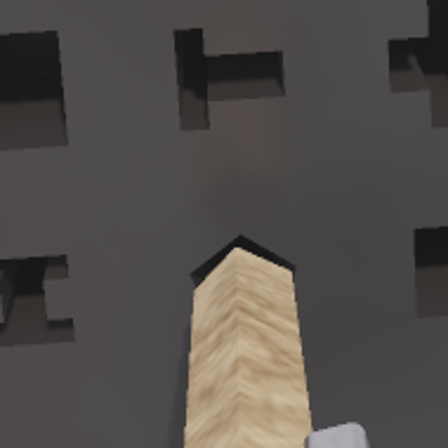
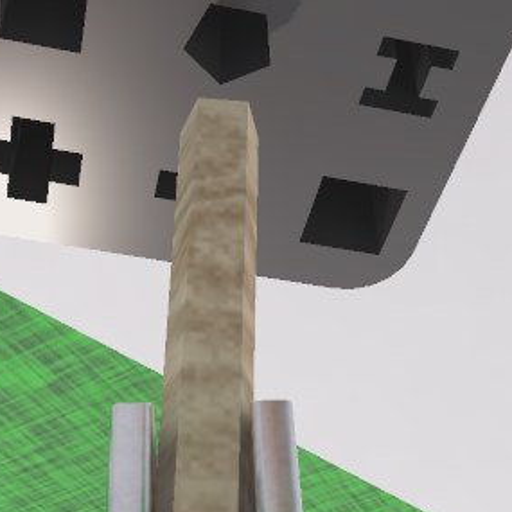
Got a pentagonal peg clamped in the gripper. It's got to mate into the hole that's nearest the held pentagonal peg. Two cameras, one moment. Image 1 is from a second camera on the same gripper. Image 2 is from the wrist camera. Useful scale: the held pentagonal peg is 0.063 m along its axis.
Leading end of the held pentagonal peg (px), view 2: [220, 124]
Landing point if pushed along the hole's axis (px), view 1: [243, 246]
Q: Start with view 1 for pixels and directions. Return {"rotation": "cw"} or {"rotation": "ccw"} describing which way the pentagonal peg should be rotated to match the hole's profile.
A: {"rotation": "cw"}
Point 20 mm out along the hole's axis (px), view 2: [229, 133]
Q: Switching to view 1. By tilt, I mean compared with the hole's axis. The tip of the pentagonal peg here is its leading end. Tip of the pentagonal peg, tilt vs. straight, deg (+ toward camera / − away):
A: -8°
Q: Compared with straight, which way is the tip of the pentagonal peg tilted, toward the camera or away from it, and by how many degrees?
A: Away from the camera, 8°
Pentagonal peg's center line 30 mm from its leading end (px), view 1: [250, 429]
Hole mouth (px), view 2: [230, 44]
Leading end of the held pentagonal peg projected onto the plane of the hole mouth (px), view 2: [221, 75]
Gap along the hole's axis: 11.3 mm
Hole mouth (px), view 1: [244, 286]
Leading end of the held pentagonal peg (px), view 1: [245, 295]
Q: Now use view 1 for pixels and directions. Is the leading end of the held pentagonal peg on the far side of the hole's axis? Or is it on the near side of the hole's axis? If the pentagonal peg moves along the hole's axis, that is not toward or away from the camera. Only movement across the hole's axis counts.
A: Near side
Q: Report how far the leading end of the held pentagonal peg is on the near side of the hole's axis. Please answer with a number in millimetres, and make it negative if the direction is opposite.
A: 5.0
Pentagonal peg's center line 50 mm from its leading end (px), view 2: [206, 449]
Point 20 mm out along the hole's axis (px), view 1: [249, 383]
